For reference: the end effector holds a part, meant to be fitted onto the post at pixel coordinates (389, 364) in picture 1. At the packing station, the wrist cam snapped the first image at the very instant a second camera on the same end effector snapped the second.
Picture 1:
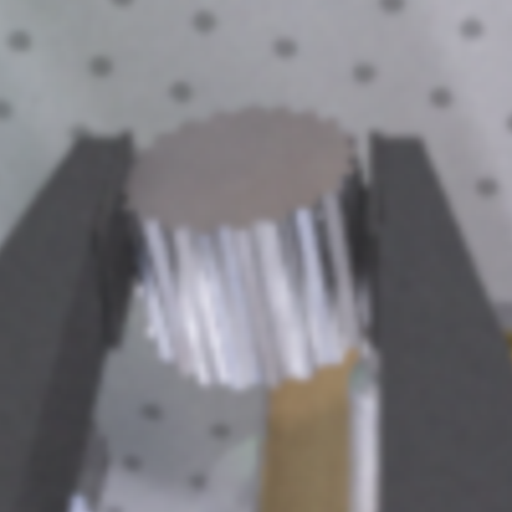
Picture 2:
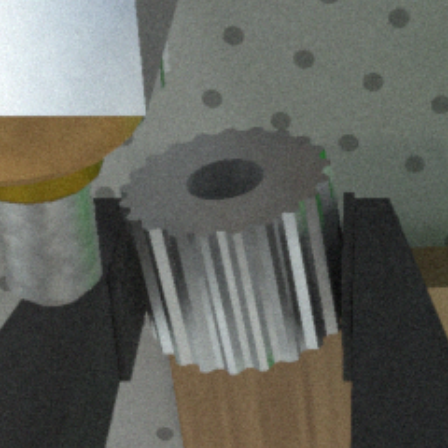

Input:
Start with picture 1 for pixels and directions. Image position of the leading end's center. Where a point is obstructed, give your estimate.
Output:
(268, 316)
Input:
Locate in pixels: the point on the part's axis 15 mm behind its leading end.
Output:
(243, 194)
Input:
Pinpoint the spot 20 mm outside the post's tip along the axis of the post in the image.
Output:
(388, 204)
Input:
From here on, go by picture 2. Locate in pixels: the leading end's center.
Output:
(224, 179)
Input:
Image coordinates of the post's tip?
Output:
(106, 131)
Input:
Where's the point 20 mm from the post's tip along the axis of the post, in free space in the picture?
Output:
(124, 283)
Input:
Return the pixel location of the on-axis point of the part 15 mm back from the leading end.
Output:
(247, 288)
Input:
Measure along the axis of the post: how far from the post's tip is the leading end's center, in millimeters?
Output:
6 mm
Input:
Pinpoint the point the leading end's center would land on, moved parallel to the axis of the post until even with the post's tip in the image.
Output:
(221, 130)
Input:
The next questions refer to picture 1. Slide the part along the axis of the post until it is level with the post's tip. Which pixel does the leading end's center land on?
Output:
(270, 362)
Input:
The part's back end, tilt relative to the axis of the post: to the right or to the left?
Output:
Left
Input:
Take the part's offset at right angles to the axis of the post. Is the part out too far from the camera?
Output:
Yes
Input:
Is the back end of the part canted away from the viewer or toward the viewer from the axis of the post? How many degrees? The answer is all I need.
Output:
Away, 0.9 degrees
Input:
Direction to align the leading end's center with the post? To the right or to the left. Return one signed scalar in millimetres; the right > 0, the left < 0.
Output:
12
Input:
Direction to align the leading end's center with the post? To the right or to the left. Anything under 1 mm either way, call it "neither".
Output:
Right
